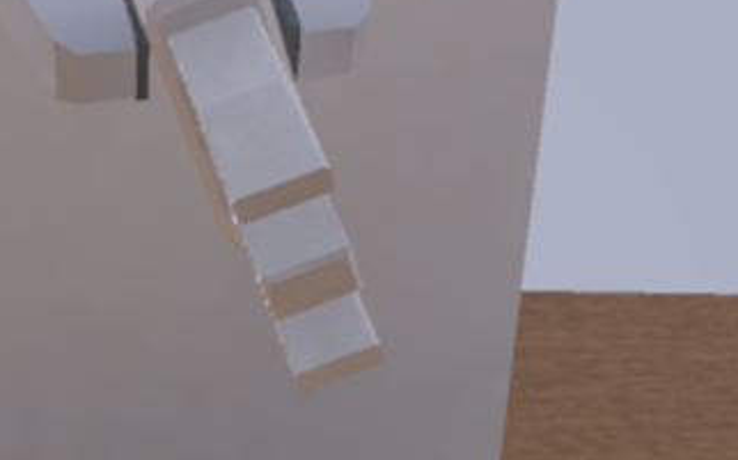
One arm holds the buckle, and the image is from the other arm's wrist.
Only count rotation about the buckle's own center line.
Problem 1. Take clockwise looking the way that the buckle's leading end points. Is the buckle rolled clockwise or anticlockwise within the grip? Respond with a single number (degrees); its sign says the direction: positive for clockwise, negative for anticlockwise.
+17
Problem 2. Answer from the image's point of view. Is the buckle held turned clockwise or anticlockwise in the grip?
Anticlockwise
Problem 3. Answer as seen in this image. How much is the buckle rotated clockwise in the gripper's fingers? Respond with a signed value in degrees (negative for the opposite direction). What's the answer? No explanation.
-17
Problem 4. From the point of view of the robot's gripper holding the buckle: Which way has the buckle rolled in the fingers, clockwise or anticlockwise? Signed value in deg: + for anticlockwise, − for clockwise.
-17
